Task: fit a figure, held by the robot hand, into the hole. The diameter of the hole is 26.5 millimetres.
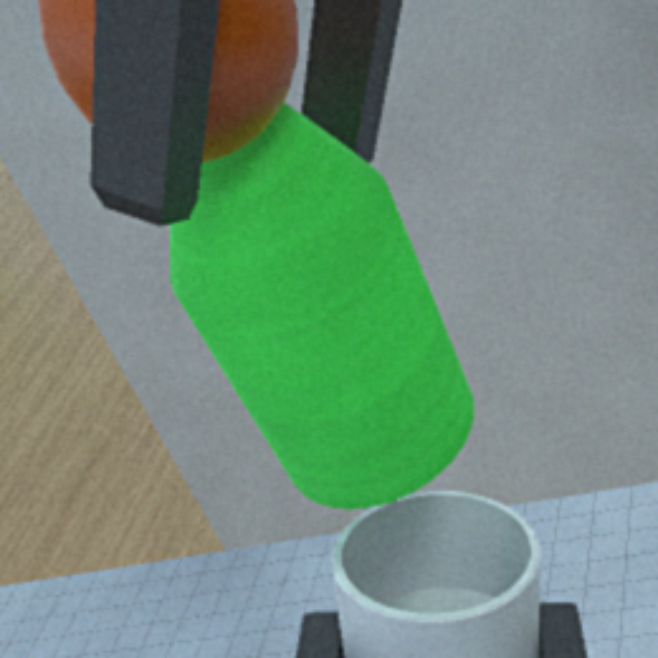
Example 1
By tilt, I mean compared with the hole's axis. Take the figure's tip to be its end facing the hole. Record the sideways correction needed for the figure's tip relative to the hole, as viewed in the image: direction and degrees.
Left, 16°

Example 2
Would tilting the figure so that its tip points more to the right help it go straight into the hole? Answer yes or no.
no

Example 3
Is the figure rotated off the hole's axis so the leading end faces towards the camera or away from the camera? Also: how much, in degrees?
away, 11°

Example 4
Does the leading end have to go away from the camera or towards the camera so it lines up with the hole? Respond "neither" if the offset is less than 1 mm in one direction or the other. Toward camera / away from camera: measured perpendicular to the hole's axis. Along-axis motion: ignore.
towards

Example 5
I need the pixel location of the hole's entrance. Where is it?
[436, 550]

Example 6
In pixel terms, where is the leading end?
[379, 433]

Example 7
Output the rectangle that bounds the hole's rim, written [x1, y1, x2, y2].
[341, 494, 530, 613]

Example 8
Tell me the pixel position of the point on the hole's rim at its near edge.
[442, 613]

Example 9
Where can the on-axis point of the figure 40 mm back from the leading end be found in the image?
[241, 162]

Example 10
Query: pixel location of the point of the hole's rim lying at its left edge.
[341, 557]

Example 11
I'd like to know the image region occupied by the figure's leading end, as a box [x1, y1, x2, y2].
[291, 363, 471, 508]

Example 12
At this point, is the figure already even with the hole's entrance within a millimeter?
no

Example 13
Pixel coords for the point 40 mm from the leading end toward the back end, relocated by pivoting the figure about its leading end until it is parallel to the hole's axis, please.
[348, 106]

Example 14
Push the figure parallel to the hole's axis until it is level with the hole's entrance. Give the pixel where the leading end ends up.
[390, 547]
